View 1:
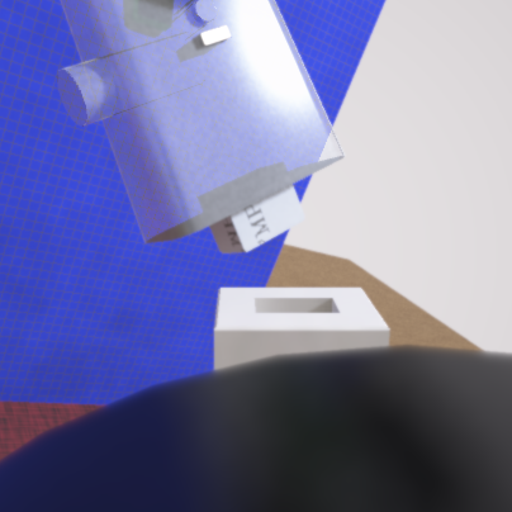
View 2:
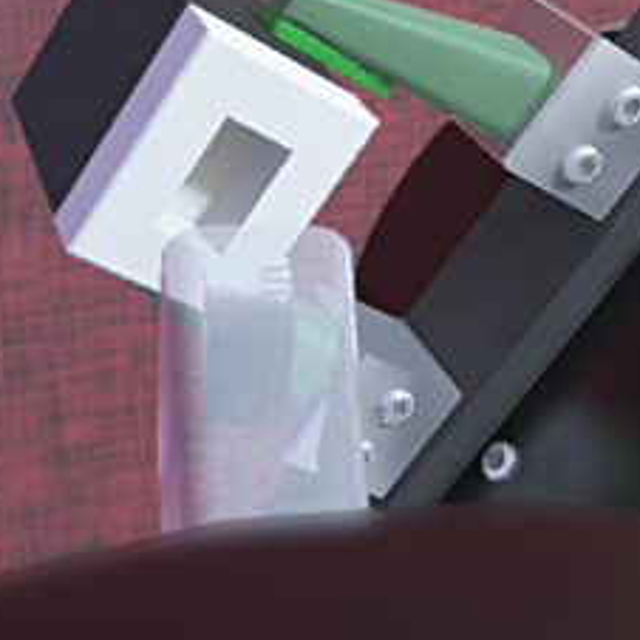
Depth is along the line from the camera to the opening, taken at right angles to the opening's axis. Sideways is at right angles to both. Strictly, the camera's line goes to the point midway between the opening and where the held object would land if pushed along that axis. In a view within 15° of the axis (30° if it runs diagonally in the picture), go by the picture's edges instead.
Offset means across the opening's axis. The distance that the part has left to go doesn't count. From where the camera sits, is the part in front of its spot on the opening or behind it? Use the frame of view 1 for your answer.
in front
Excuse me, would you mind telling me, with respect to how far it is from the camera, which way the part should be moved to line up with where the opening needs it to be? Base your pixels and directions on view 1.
Farther from the camera
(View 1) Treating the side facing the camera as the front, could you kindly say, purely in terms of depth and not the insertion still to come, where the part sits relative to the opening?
In front of it
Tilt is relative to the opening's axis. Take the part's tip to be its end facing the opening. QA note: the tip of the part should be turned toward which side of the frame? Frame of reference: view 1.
Left
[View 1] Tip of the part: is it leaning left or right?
Right.
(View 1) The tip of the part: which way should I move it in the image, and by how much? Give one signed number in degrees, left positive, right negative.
22°
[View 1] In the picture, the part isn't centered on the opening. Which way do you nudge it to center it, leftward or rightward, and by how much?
Rightward, 5 mm
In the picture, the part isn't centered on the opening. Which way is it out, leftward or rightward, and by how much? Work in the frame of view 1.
Leftward, 5 mm
